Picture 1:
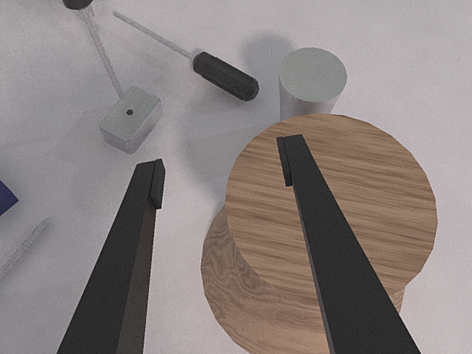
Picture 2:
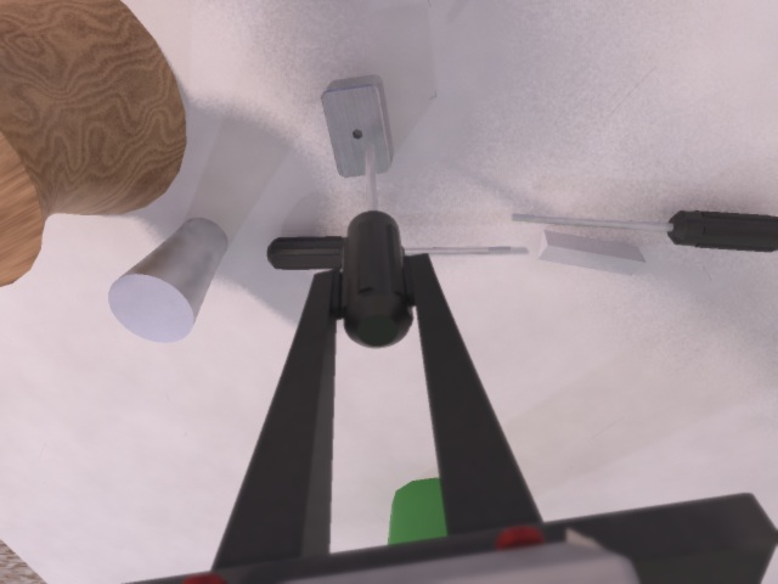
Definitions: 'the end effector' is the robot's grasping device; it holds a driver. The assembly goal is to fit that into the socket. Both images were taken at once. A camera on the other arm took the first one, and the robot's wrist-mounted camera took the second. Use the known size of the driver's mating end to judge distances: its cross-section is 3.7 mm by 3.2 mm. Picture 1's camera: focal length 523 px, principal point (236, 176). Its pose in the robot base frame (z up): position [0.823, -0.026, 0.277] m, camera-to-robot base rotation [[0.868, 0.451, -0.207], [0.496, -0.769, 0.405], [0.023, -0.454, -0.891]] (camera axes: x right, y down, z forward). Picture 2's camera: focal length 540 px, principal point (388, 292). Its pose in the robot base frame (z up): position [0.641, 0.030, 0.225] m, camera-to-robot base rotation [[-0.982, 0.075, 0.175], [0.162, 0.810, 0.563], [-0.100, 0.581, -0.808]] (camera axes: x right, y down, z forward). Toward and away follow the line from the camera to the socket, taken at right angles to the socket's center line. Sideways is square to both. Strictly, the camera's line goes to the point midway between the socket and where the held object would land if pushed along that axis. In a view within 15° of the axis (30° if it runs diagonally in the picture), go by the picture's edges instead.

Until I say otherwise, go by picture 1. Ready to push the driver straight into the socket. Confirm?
Not yet. Tilt the driver's rear end 5° to the right and 6° nearer to the camera, pivoting on its tip. Shift the driver 2.0 mm to the right and 5.7 mm nearer to the camera. Then guide it straight in.
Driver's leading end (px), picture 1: (122, 97)
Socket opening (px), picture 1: (129, 112)
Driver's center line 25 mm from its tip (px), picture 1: (109, 67)
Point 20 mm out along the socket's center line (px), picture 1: (124, 92)
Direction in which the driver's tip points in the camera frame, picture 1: [0.10, 0.52, 0.85]
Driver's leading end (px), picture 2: (369, 145)
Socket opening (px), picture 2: (357, 134)
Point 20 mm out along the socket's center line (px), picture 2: (349, 152)
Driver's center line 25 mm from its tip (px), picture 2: (370, 170)
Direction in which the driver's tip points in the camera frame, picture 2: [-0.04, -0.57, 0.82]
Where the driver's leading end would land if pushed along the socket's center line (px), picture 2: (372, 138)
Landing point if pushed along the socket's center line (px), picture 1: (124, 105)
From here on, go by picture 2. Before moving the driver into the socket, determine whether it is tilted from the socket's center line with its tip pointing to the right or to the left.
Left
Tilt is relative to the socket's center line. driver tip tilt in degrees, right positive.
-7
